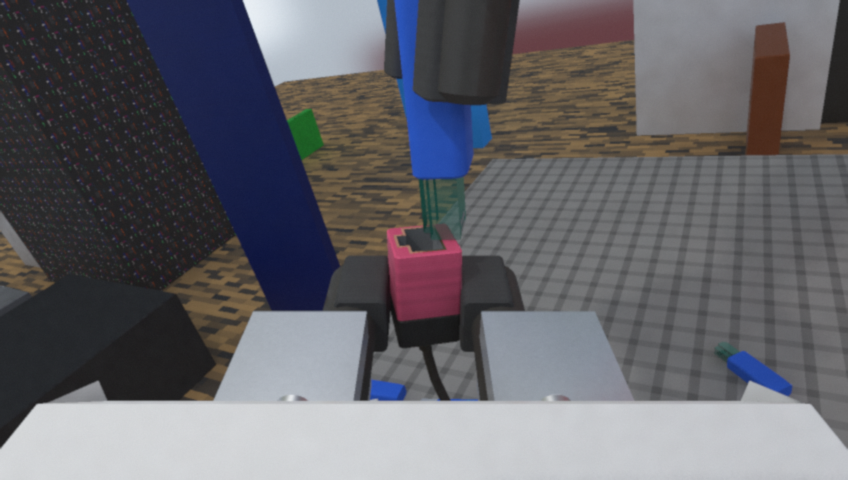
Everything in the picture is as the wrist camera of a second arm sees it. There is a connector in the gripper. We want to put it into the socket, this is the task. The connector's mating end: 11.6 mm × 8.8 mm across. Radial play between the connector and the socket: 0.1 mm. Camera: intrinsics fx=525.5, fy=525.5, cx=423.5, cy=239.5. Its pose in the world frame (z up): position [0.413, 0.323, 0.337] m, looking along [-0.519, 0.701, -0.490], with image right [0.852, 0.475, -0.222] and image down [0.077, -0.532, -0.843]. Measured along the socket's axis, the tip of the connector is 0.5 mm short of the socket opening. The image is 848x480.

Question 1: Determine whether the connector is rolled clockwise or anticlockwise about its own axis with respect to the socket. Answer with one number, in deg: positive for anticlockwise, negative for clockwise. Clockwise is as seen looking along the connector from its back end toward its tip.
-20.9
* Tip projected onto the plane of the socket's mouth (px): (449, 231)
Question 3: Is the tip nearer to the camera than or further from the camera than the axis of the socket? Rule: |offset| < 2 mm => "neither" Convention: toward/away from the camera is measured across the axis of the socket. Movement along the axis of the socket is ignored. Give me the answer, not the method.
Further
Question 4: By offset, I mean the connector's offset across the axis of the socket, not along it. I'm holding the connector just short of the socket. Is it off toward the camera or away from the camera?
It's off away from the camera.
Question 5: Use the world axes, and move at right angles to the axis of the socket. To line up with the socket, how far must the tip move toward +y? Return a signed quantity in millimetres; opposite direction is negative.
-6
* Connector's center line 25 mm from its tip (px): (440, 121)
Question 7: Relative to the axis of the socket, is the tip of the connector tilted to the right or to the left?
Right
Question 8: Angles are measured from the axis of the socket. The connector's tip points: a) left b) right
b
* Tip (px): (449, 229)
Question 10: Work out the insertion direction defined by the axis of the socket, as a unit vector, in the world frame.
[-0.14, -0.17, -0.98]
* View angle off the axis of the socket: 64.4°
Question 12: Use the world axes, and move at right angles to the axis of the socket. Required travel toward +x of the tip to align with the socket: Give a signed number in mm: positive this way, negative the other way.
-3
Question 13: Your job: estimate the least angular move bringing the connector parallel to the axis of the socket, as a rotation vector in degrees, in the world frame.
[-2, 4, 0]
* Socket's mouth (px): (422, 238)
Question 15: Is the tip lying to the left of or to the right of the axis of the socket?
Right
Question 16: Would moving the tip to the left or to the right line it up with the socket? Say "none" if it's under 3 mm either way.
Left
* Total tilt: 4.2°
